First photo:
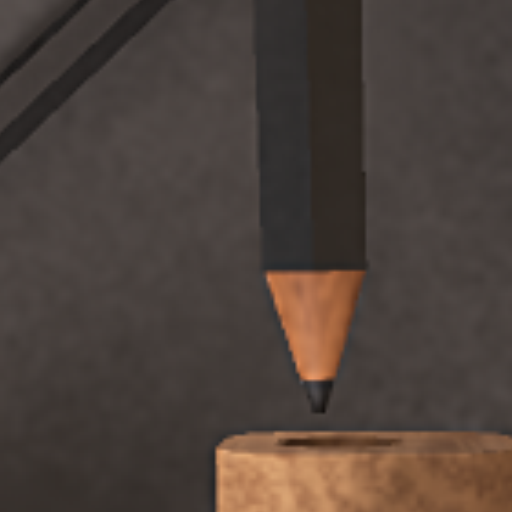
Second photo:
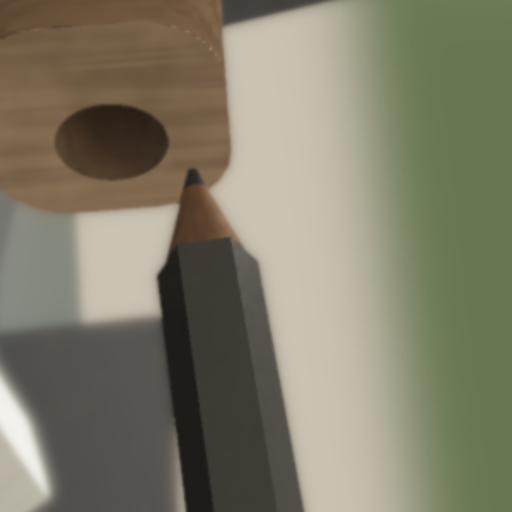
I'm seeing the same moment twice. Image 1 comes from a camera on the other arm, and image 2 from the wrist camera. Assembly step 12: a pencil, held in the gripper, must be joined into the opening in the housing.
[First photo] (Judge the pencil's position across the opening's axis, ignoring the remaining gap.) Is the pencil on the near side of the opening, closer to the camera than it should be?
Yes
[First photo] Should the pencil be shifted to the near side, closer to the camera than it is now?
No
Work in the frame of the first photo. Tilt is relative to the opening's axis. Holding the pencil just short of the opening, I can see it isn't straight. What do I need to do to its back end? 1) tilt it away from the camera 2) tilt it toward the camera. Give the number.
1
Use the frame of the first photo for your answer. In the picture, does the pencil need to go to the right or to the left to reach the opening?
It needs to go to the right.
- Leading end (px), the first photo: [319, 413]
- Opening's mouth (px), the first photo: [339, 442]
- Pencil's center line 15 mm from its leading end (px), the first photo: [313, 209]
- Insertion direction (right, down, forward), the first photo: [0.01, 1.00, 0.08]
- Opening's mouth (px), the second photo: [111, 143]
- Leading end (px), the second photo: [192, 170]
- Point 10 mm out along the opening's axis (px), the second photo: [112, 232]
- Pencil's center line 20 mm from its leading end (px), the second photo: [222, 363]
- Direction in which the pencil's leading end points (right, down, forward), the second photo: [-0.16, -0.78, 0.61]
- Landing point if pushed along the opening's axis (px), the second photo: [191, 147]
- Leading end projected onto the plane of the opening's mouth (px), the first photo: [319, 450]
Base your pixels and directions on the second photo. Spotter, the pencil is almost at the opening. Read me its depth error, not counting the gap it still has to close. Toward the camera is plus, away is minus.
-0.8 mm
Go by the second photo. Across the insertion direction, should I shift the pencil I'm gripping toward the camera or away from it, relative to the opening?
I should shift it toward the camera.
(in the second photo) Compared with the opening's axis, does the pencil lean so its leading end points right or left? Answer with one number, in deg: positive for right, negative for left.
-4
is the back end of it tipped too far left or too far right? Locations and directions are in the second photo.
right
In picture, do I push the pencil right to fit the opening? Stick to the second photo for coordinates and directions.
No
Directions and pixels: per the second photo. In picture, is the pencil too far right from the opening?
Yes
